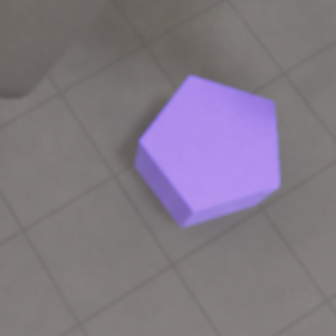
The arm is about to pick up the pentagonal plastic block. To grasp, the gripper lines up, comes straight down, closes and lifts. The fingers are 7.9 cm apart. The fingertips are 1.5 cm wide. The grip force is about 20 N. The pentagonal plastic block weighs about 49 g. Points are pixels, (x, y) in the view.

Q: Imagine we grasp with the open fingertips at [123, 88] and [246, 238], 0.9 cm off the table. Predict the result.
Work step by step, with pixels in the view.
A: Way in: clear.
The fingers overlap it by 2.1 cm from their tips.
Width at the pads: 4.5 cm
Once gripped, the pads press on it about 20° from head-on.
Weight: about 49 g
Center of mass: [207, 155], 0.7 cm horizontally from the middle of where it's gripped
The pads can hold that.
Answer: It's held firmly, and lifts cleanly.
